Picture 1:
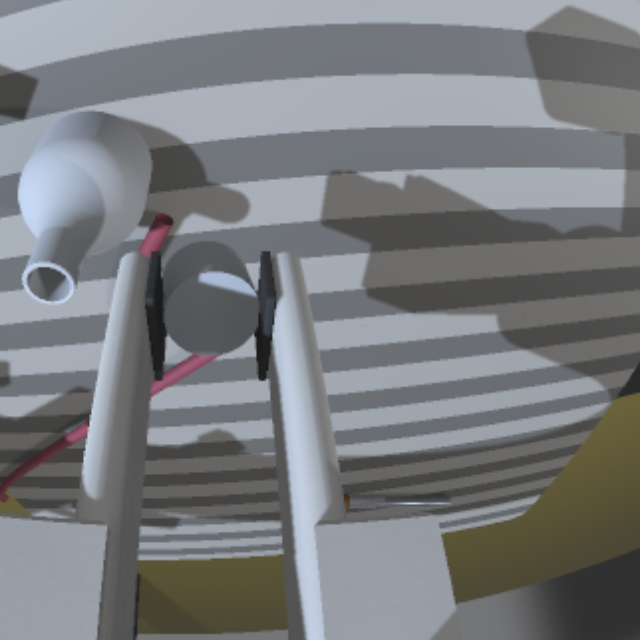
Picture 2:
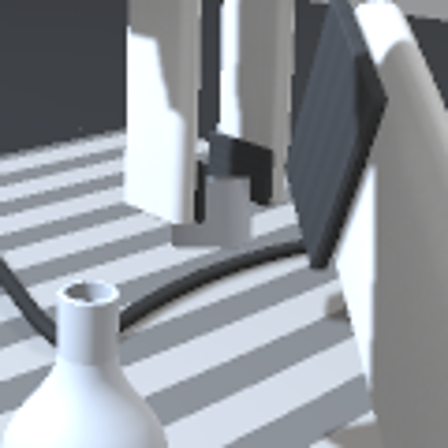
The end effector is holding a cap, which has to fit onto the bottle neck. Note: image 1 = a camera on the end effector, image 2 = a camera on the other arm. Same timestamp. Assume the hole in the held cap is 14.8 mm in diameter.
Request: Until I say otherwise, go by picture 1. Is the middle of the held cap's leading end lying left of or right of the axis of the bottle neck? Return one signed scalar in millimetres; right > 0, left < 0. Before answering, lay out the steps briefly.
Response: Leading end at (204, 280), bottle neck at (48, 284)
Gap along the axis ≈ 2.6 mm
Pushed straight on, it lands at (205, 273)
Its miss has a component of 152.5 px right
Scale that way ≈ 4.24 px/mm
Offset = 152.5 / 4.24 = 36.0 mm
Answer: 36.0
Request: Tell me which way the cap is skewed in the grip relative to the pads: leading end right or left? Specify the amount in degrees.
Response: 6° left
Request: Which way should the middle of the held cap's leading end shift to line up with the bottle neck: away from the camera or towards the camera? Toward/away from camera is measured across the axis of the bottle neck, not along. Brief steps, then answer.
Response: Picture 1: leading end at (204, 280), bottle neck at (48, 284)
Picture 2: leading end at (211, 245), bottle neck at (89, 291)
Let g be the gap along the axis, d the offset away from picture 1's camera, and s the offset to the right in picture 1
s ≈ 36.0 mm
In picture 1 it looks -12.6 mm out along the axis: 0.69 g + 0.7 d - 0.15 s = -12.6
In picture 2 it looks 11.7 mm out along the axis: 0.92 g - 0.36 d + 0.13 s = 11.7
Solving: g = 2.6 mm, d = -12.9 mm
Answer: Away
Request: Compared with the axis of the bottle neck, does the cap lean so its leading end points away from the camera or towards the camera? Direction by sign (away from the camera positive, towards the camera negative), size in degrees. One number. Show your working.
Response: Leading end at (204, 280)
10 mm back along its center line: (209, 301)
If it were straight, that would be at (204, 310)
The difference has a component of 8.9 px towards the camera
At about 3.55 px/mm, that's 8.9 / 3.55 = 2.5 mm
Its back end leans asin(2.5 / 10) = 14° that way, so its leading end points away from the camera
Answer: 14
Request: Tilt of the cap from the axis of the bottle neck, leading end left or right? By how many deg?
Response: 3° left
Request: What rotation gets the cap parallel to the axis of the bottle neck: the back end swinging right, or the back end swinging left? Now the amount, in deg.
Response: 3° left
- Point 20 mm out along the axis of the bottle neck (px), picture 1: (28, 345)
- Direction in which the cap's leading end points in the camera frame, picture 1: [-0.11, -0.52, 0.85]
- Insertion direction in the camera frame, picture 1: [0.00, -0.71, 0.71]
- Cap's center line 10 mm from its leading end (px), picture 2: (210, 203)
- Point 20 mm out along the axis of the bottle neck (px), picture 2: (90, 206)
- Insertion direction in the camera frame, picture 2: [0.02, 0.96, 0.26]
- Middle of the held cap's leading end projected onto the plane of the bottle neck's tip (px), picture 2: (211, 254)
